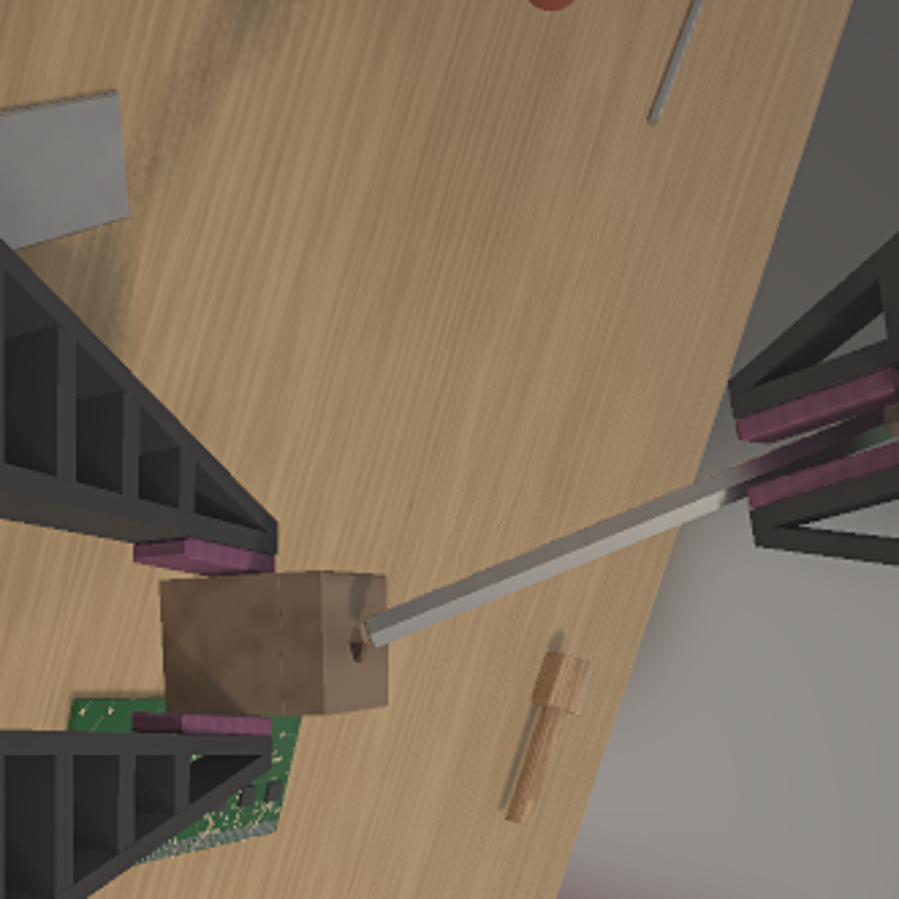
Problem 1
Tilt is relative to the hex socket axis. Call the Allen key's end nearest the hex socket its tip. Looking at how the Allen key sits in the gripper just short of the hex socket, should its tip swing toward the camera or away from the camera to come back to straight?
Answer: Its tip should swing 20° away from the camera.
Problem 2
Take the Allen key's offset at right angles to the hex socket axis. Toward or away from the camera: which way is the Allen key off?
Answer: Toward the camera
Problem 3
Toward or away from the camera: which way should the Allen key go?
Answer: Away from the camera
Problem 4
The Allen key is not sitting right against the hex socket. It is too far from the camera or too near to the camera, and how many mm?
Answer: Too near to the camera, by 3.1 mm.
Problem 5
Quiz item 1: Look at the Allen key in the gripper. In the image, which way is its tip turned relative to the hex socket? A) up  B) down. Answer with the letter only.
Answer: B
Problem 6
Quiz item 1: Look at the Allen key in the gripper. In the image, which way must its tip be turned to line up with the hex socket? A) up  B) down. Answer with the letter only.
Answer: A
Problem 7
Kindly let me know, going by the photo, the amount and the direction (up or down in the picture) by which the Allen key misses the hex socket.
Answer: Up, 1.0 mm
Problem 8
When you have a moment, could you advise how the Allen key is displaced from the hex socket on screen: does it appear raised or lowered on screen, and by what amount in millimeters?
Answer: Raised, 1.0 mm
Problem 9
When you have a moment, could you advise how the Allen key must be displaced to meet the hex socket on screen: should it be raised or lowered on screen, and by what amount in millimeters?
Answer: Lowered, 1.0 mm
